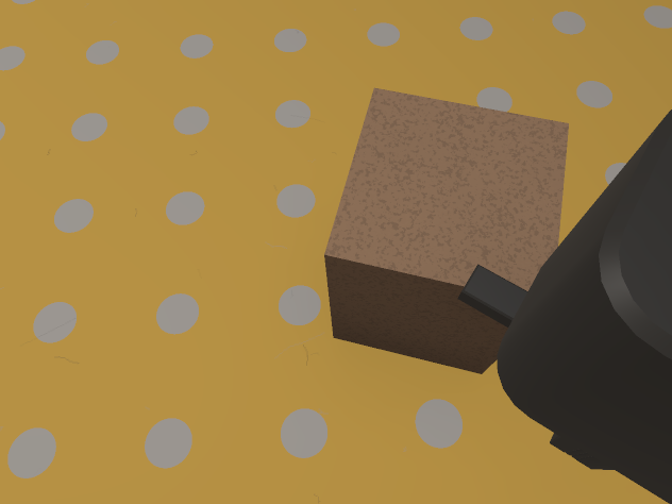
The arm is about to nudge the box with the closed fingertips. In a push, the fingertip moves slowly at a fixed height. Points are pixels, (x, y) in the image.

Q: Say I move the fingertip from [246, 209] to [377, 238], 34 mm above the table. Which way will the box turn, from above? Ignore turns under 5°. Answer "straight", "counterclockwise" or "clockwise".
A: straight
